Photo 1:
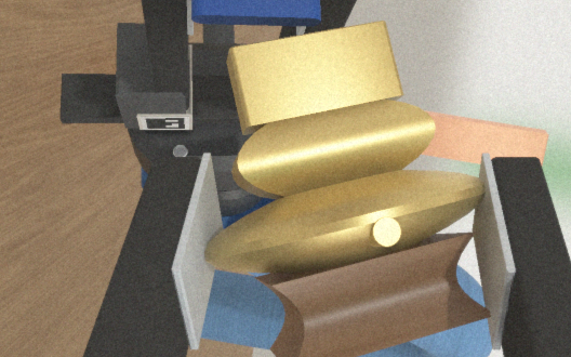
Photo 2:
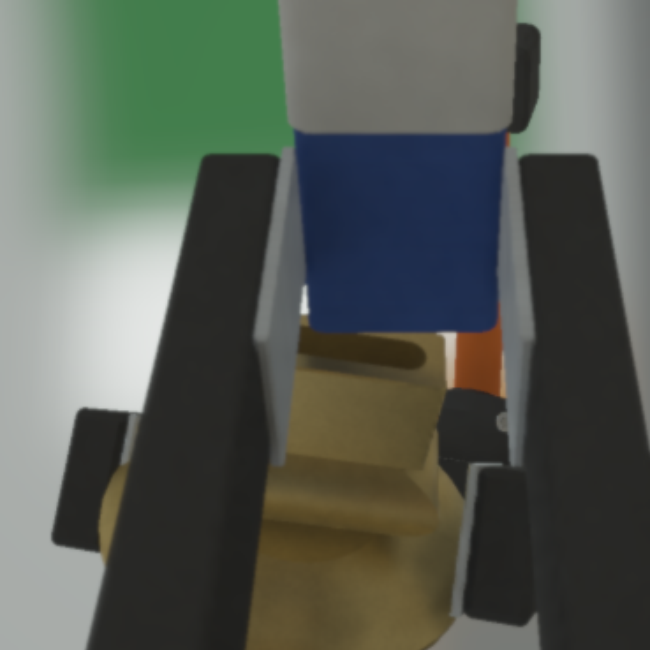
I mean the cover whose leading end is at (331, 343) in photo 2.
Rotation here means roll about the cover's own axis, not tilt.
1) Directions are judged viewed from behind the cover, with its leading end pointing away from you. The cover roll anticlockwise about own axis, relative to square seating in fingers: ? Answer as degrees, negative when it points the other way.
-14
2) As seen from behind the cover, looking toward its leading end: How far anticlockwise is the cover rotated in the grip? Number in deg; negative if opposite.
-14
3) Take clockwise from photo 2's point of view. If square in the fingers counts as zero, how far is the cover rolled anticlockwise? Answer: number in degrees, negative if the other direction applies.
14
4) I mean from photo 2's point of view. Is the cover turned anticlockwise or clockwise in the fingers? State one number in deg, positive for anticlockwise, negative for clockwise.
14
